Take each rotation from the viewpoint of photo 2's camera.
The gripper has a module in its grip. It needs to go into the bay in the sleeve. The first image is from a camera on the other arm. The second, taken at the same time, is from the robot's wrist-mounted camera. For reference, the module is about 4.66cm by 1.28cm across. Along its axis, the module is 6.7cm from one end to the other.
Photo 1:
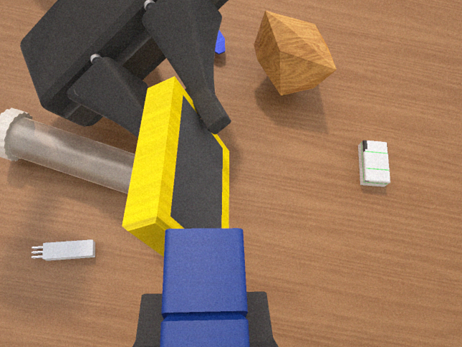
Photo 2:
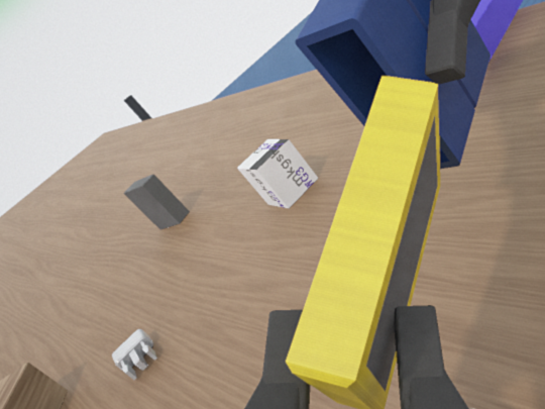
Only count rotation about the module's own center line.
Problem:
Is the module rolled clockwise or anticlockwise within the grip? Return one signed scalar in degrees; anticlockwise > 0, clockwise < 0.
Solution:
9

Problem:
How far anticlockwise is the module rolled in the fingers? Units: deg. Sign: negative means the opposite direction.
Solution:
9
